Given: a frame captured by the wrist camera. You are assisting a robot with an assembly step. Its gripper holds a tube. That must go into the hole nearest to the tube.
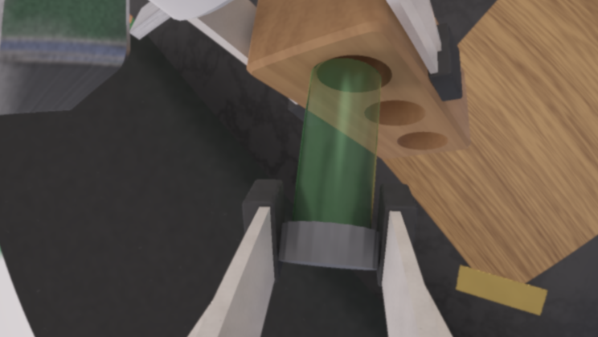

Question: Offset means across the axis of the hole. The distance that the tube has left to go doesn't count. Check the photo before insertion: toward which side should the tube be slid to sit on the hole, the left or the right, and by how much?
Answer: The right, 3 mm
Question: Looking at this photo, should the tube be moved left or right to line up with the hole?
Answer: It should be moved right.
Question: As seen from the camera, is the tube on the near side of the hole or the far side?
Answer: near
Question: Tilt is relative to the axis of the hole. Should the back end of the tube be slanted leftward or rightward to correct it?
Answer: It should be slanted rightward.
